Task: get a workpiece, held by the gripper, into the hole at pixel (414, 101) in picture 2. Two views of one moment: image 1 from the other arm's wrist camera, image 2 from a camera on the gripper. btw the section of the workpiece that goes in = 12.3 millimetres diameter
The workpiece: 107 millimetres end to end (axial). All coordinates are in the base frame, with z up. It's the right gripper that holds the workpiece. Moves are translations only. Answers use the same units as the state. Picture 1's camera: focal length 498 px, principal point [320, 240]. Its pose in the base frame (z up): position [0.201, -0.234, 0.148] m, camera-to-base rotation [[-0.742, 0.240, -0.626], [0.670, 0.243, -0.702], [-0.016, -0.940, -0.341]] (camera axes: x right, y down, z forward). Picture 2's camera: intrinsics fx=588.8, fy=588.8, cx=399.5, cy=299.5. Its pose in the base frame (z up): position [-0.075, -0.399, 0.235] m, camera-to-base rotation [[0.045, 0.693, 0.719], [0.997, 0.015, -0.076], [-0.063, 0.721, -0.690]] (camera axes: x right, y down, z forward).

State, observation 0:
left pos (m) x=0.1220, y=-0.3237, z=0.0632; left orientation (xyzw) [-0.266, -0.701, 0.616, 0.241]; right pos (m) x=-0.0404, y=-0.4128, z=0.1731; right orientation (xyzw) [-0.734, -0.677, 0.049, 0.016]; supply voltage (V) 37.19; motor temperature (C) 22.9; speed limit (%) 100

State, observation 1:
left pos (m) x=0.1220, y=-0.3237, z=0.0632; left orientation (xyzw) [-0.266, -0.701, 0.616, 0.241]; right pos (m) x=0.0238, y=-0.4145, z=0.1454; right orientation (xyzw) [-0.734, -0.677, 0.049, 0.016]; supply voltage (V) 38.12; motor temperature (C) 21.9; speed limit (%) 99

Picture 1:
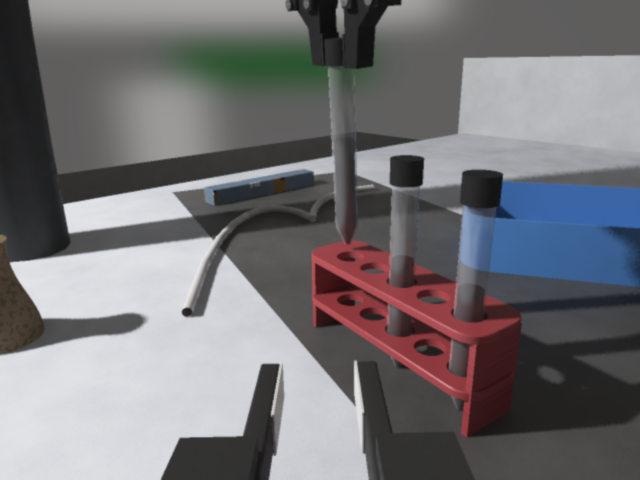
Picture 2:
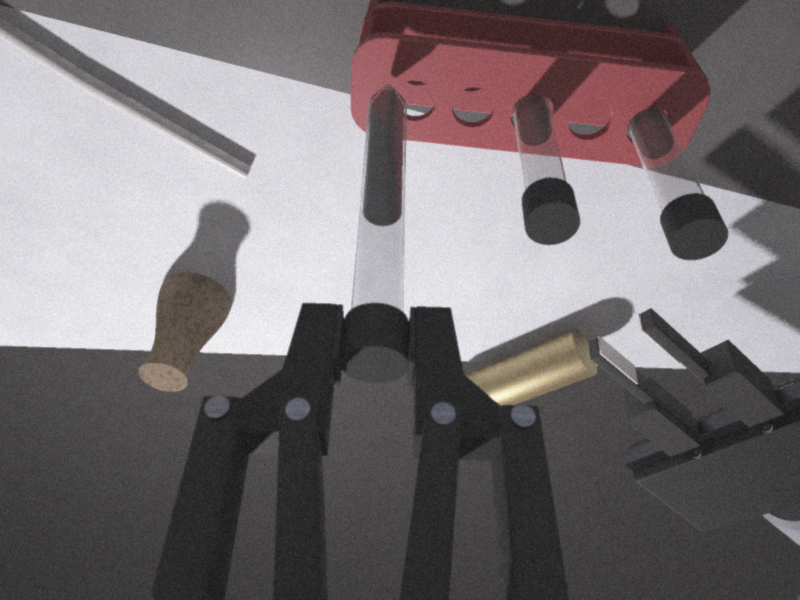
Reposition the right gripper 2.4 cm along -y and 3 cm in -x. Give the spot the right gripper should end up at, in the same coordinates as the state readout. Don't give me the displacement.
x=-0.0062, y=-0.4385, z=0.1454
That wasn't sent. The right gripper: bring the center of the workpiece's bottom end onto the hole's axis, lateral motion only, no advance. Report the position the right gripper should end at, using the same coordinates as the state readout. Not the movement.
x=0.0302, y=-0.4062, z=0.1454
